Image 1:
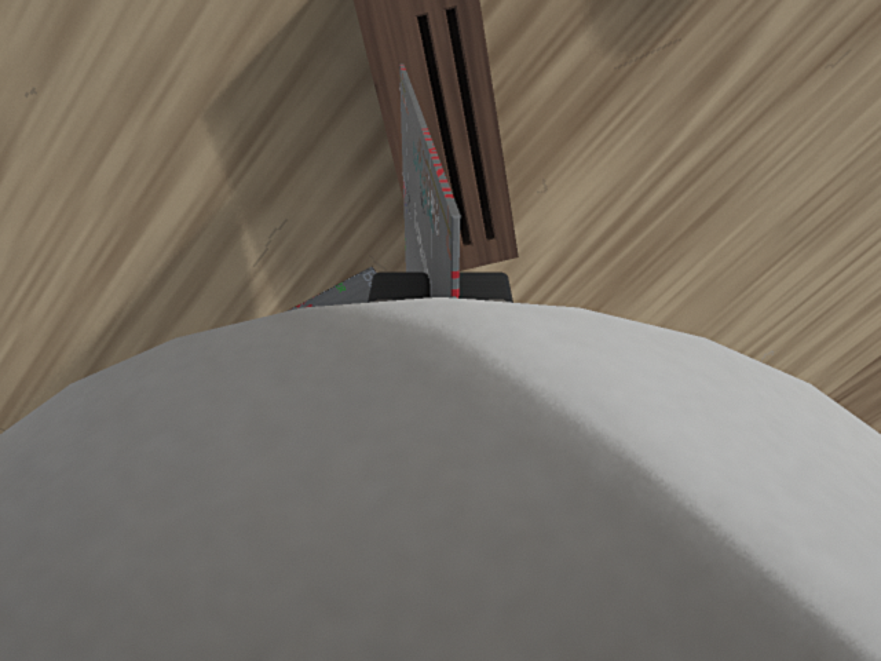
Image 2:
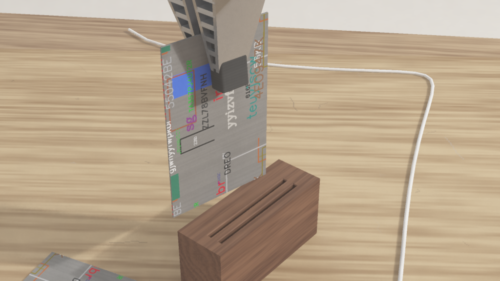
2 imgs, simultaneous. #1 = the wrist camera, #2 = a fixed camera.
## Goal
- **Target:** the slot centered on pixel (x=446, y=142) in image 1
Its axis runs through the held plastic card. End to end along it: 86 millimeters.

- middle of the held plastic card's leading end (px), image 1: (405, 185)
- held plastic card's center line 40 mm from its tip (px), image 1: (420, 259)
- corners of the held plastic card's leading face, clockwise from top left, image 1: (399, 70), (403, 70), (409, 281), (406, 282)
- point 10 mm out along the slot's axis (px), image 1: (452, 155)
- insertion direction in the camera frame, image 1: [-0.11, -0.53, 0.84]
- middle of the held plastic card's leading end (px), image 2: (220, 195)
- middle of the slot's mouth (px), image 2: (248, 206)
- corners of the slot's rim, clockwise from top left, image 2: (208, 234), (282, 179), (286, 180), (211, 236)
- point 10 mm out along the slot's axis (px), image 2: (248, 189)
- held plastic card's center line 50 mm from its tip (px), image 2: (218, 104)
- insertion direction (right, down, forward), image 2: [0.00, 0.83, 0.55]
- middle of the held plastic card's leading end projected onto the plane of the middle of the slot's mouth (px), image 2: (221, 202)
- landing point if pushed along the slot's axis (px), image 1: (403, 179)
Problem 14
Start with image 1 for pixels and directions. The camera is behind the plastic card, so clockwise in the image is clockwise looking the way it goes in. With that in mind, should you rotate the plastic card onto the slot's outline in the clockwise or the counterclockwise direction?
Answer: Rotate it in the counterclockwise direction.
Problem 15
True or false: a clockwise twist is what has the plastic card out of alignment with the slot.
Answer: True
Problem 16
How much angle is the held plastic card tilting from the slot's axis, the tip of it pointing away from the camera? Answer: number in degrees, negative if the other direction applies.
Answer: 0
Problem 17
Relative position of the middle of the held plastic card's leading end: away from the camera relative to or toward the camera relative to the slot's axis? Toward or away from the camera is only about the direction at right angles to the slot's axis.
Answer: away
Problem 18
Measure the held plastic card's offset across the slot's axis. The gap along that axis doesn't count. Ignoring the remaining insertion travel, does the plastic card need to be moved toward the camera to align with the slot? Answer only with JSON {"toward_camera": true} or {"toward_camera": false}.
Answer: {"toward_camera": true}
